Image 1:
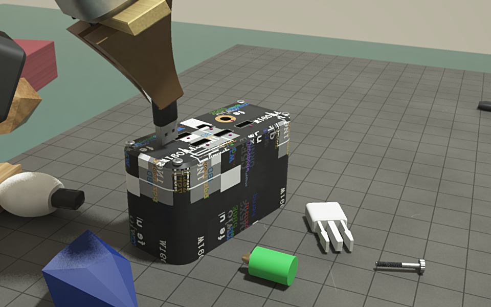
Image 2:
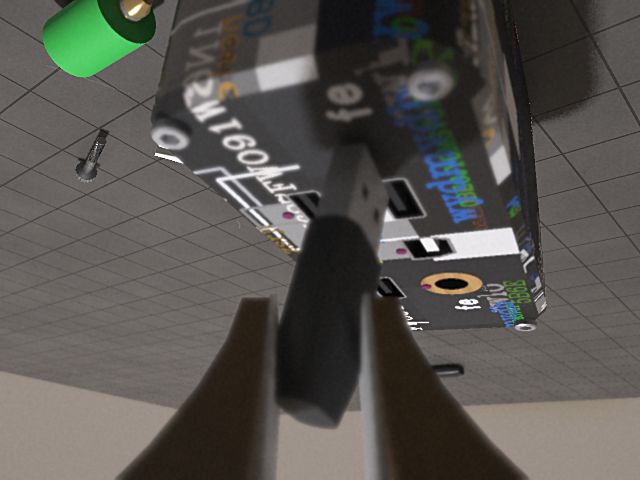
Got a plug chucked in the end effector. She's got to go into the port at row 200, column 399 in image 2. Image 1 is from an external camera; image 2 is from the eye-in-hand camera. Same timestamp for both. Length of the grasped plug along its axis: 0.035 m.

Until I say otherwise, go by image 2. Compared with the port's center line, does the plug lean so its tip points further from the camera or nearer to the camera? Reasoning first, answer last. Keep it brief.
If it were straight, the plug would be seen about 59° from end-on
It's seen about 53° from end-on
Its tail end leans 59 - 53 = 6° nearer to the camera, so its tip points further from the camera
So: Further
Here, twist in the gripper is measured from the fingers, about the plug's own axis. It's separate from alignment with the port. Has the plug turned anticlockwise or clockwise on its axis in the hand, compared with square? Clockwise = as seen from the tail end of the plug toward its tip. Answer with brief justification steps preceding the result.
Across its tip, its midline runs from [348, 172] to [378, 170]
Square in the fingers, that would run from [347, 169] to [378, 174]
So it's rolled about 21° anticlockwise
So: Anticlockwise
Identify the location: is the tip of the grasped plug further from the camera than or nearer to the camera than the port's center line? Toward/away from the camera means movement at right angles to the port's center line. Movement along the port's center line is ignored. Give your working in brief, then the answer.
Image 2: tip at [363, 171], port at [399, 200]
Image 1: tip at [167, 140], port at [181, 136]
Let g be the gap along the axis, d the offset away from image 2's camera, and s the offset to the right in image 2
s ≈ -5.5 mm
In image 2 it looks -3.9 mm out along the axis: 0.88 g + 0.48 d + 0.02 s = -3.9
In image 1 it looks -7.5 mm across the axis (right is positive): 0.9 d - 0.44 s = -7.5
Solving: g = 1.7 mm, d = -11.0 mm
So: Nearer
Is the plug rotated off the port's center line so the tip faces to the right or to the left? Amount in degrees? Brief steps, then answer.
Tip at [363, 171]
30 mm back along its center line: [315, 374]
If it were straight, that would be at [351, 386]
The difference has a component of 34.9 px to the left
At about 8.43 px/mm, that's 34.9 / 8.43 = 4.1 mm
Its tail end leans asin(4.1 / 30) = 8° that way, so its tip points to the right
So: Right, 8°
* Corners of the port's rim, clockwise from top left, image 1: [170, 138], [186, 132], [192, 134], [176, 140]
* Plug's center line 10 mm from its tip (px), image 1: [166, 124]
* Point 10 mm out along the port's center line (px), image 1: [181, 119]
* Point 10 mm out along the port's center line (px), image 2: [397, 258]
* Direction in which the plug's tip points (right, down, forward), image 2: [0.22, -0.84, 0.49]
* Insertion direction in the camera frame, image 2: [0.08, -0.91, 0.41]
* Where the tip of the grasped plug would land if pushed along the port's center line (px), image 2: [363, 161]
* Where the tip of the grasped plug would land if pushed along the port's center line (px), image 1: [167, 143]
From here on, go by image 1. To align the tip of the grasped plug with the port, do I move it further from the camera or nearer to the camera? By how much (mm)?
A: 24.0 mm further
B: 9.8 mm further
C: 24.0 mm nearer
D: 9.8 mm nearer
B
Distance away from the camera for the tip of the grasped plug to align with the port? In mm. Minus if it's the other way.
9.8
